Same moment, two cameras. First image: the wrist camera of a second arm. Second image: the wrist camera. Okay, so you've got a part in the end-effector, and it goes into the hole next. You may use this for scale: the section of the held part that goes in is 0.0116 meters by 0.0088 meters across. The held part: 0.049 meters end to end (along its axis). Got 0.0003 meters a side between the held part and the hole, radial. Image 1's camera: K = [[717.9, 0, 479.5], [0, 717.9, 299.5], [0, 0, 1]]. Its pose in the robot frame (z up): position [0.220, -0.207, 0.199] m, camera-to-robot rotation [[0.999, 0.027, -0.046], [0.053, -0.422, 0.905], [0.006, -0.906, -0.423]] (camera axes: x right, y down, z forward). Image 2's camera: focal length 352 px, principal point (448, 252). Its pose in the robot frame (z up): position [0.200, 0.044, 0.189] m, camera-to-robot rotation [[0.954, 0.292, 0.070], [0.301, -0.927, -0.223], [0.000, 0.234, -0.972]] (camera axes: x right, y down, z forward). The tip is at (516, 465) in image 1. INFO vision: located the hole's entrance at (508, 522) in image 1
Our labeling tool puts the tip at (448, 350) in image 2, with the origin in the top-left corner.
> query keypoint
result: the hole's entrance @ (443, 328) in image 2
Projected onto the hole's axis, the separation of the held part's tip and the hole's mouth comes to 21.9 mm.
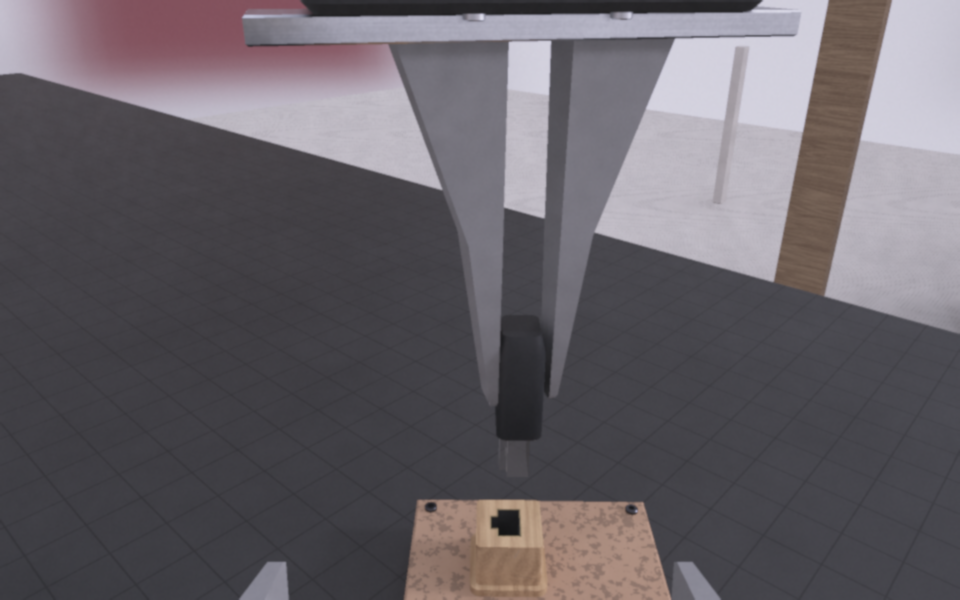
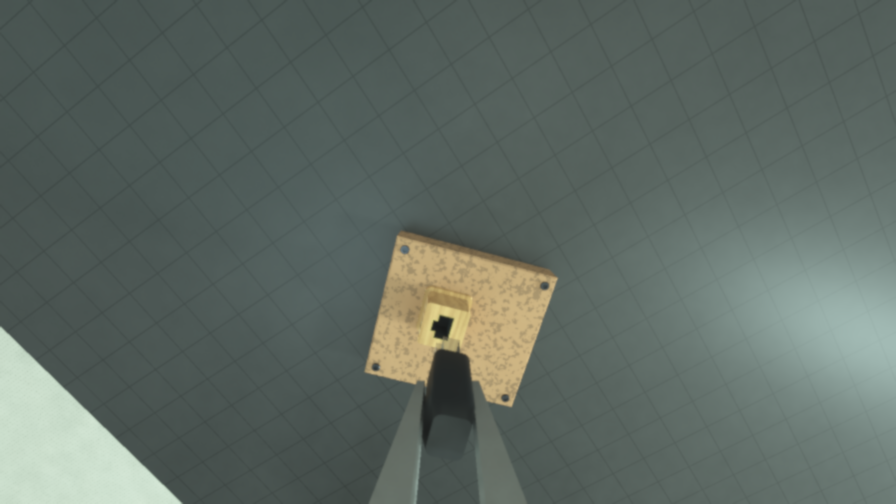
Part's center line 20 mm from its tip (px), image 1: (518, 411)
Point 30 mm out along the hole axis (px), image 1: (511, 446)
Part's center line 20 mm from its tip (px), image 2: (448, 378)
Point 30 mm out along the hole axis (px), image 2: (442, 362)
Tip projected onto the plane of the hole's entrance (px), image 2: (448, 327)
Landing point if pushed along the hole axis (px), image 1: (514, 520)

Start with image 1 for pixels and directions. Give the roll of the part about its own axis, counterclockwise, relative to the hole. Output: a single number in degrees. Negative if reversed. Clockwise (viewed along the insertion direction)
1

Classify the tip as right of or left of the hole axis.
Right

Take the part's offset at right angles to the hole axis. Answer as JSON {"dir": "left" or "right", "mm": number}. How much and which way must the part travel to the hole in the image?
{"dir": "left", "mm": 1.8}

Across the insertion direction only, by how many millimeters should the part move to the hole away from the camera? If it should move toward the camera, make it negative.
-1.2 mm

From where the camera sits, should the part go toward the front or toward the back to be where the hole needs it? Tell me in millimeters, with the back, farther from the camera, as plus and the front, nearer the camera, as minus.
-1.2 mm

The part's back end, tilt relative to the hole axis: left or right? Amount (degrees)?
0°
